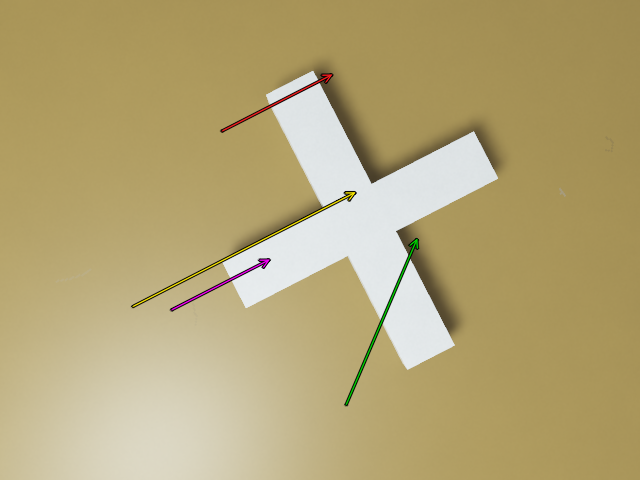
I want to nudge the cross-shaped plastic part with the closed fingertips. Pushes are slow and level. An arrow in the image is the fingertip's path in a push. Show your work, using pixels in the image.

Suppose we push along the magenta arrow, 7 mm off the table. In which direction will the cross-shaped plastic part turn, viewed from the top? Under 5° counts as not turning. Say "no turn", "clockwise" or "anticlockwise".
Center of mass: (358, 220)
Path: (171, 309) to (268, 260)
Looking along the push, its line passes 2 mm left of the center of mass.
That leaves almost no lever to turn it.
Answer: no turn
